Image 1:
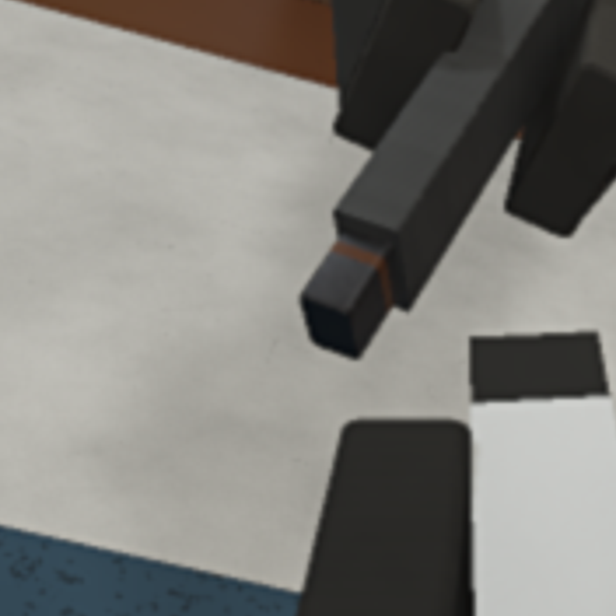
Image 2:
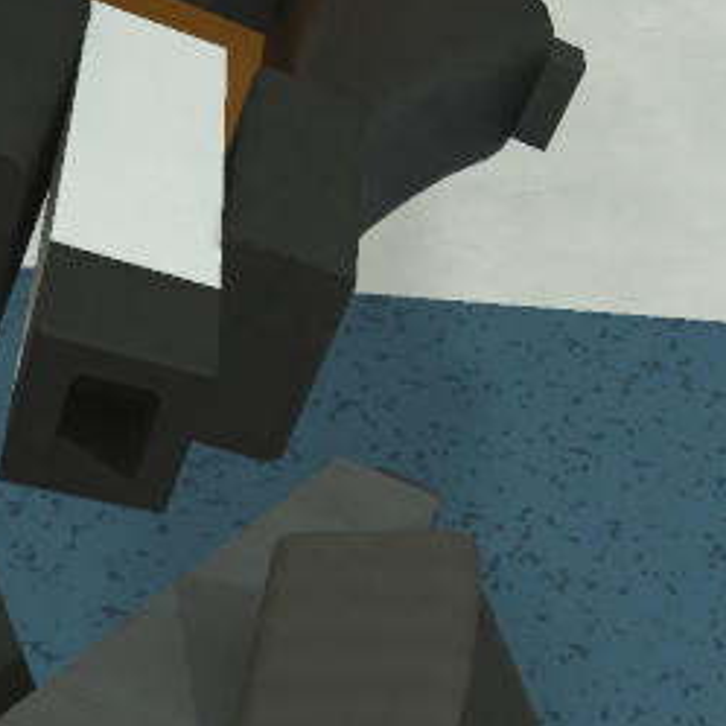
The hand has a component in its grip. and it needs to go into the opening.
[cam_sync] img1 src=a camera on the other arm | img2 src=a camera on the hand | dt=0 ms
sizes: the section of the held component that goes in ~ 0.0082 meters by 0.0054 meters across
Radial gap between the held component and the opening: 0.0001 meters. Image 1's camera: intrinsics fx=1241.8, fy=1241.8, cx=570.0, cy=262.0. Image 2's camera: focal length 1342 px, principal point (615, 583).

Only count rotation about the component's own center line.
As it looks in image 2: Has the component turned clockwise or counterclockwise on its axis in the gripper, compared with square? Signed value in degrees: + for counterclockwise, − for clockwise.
-22.5
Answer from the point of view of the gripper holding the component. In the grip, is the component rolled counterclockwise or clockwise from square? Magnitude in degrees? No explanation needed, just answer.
clockwise, 22.5°
